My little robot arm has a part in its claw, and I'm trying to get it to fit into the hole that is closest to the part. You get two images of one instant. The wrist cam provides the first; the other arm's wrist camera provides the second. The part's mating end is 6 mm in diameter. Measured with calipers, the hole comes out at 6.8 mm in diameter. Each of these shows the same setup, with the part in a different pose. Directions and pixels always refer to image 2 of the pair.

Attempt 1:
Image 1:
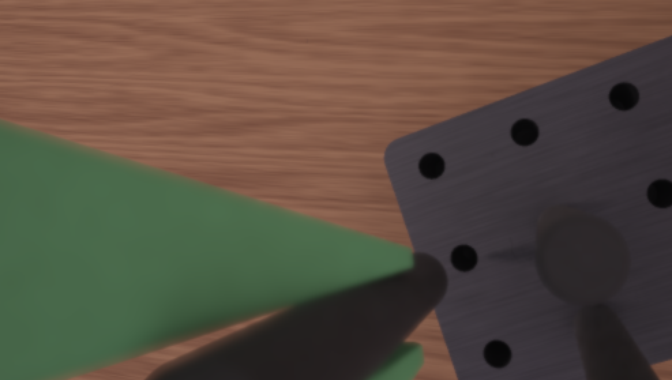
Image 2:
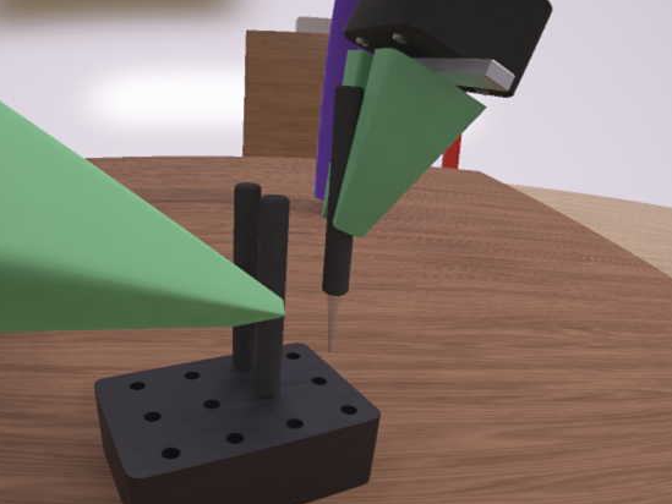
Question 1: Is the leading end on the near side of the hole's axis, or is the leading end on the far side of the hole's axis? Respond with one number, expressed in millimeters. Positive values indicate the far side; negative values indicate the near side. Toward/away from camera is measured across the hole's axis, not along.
1
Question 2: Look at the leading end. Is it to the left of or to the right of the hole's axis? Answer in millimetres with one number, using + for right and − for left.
3
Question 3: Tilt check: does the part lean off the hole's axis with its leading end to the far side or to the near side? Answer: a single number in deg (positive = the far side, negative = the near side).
0
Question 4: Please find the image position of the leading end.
(329, 351)
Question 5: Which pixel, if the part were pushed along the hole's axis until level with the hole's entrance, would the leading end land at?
(326, 380)
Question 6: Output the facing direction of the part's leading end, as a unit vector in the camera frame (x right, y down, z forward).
[-0.03, 0.89, 0.45]

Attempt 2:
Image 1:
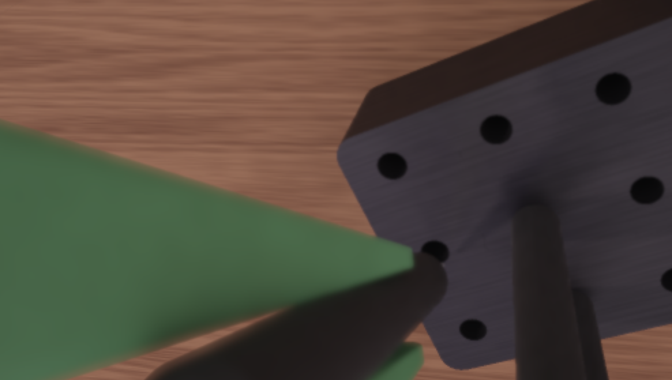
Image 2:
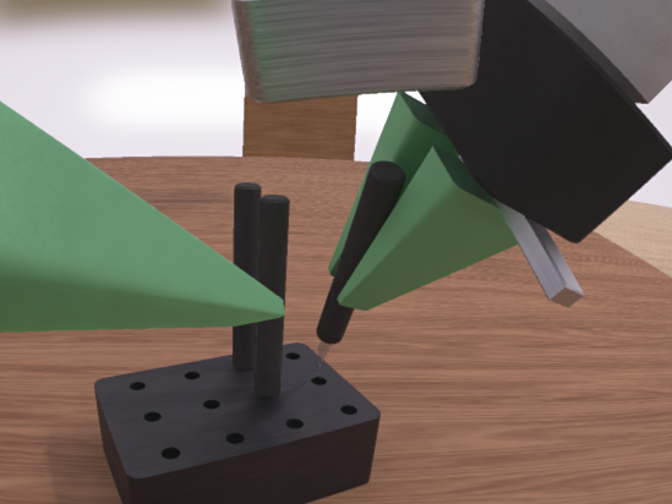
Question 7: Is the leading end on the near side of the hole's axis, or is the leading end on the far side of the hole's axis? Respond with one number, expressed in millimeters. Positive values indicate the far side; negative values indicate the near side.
-1
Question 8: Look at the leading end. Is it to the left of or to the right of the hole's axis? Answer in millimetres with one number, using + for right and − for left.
-2
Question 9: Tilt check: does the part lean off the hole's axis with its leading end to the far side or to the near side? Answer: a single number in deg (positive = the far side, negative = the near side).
28
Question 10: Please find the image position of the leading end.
(315, 370)
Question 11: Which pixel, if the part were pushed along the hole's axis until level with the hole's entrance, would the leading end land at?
(314, 381)
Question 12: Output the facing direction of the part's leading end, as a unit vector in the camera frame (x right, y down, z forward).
[-0.13, 0.56, 0.82]
